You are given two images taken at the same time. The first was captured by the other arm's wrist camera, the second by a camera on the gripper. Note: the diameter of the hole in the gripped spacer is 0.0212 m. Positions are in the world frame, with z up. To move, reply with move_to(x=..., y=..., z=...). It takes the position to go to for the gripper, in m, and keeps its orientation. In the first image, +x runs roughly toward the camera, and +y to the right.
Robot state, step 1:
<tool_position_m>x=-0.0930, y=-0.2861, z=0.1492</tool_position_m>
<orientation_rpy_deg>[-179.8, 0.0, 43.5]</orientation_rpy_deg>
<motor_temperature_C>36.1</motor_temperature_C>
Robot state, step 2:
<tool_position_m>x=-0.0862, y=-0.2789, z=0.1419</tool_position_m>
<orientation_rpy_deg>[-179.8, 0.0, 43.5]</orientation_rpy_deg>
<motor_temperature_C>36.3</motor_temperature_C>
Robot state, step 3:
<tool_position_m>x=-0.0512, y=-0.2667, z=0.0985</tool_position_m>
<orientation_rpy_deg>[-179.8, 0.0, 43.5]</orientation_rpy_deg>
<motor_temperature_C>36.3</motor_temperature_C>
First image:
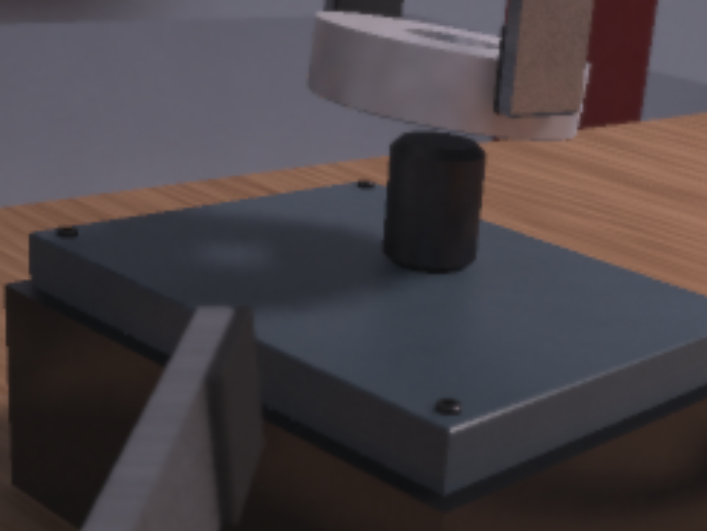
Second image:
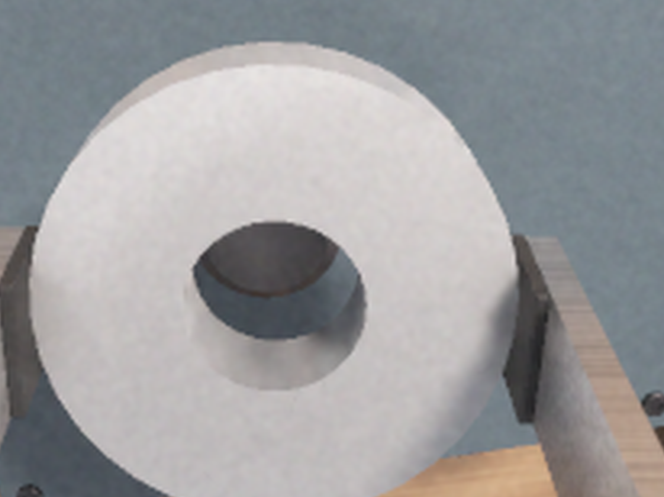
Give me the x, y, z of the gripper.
x=-0.0512, y=-0.2667, z=0.0985

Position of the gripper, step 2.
x=-0.0862, y=-0.2789, z=0.1419
